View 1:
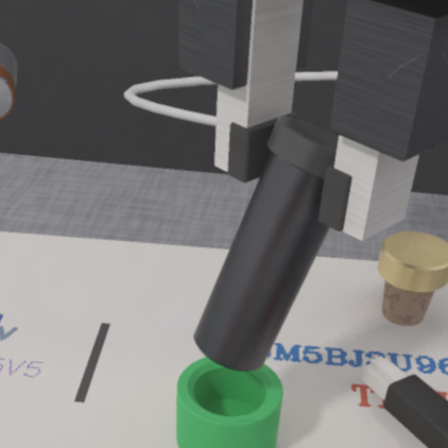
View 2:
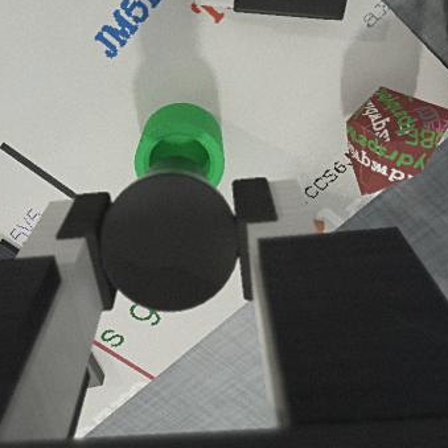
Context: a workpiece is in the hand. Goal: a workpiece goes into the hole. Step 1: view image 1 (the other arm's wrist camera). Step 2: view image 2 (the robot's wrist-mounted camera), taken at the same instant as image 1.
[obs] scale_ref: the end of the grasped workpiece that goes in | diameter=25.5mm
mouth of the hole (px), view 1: x=229, y=386
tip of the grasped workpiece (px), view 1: x=227, y=352
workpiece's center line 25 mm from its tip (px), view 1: x=256, y=287
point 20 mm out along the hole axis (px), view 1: x=233, y=341
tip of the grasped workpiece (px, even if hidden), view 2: x=175, y=189
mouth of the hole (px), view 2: x=179, y=165
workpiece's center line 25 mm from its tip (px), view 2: x=174, y=200
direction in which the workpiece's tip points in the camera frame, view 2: [-0.02, -0.02, 1.00]
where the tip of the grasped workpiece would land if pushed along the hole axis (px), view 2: x=178, y=169
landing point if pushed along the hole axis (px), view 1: x=225, y=387

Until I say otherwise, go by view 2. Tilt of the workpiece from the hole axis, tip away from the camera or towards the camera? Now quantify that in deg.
22° away

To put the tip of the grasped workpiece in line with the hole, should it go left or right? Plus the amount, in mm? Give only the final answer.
0 mm

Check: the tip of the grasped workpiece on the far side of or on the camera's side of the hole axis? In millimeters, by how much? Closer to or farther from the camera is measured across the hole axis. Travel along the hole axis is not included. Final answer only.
2 mm to the far side

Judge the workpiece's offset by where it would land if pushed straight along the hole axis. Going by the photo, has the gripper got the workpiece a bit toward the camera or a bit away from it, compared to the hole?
A bit away from the camera, 2 mm.

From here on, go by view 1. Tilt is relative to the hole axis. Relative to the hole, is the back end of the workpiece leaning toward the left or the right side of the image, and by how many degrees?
Toward the right side, 19 degrees
